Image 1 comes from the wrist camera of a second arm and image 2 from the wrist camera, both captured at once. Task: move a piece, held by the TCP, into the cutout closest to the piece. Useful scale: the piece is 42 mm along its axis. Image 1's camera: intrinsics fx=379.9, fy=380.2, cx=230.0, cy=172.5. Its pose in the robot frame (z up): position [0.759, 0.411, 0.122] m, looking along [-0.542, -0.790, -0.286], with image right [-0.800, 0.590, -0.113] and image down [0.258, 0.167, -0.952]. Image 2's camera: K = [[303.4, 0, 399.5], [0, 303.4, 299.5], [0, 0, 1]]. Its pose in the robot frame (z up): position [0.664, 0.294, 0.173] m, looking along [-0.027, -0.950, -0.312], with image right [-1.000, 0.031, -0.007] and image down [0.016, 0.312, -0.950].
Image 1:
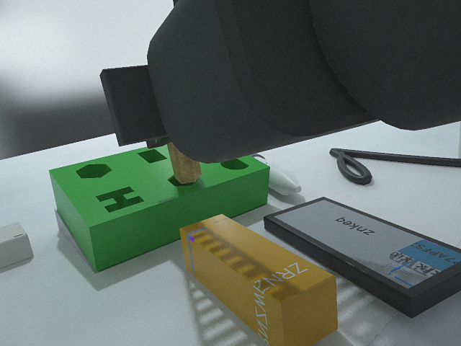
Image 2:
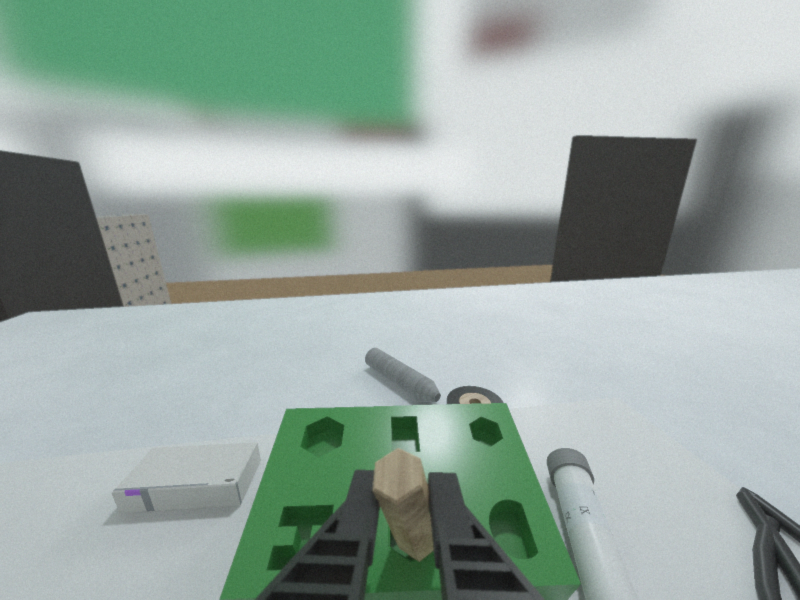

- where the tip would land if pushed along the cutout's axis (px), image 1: (188, 179)
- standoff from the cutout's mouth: 1 mm
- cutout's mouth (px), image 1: (182, 179)
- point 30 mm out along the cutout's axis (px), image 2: (411, 488)
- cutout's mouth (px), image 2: (410, 531)

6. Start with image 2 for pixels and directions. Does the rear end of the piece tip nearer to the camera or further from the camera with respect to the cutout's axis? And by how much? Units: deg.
nearer, 2°

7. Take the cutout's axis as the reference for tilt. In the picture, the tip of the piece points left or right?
right
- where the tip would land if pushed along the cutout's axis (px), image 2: (418, 536)
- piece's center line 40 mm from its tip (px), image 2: (398, 477)
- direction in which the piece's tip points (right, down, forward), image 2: [0.18, 0.83, 0.53]

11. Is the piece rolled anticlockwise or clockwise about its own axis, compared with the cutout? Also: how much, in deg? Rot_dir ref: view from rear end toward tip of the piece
clockwise, 3°

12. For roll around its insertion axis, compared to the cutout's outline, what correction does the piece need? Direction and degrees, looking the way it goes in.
Counterclockwise 3°
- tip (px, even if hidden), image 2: (418, 534)

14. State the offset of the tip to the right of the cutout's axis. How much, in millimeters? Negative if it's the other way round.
3
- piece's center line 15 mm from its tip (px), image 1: (184, 155)
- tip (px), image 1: (188, 177)
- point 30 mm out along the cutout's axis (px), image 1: (181, 132)

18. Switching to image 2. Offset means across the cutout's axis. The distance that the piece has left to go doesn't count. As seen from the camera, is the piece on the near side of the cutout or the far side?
near

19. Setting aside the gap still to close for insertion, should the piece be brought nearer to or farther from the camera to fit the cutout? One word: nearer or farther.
farther

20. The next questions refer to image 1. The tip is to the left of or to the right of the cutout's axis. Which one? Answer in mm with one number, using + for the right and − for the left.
3

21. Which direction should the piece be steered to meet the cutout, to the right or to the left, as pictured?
It should be steered to the left.
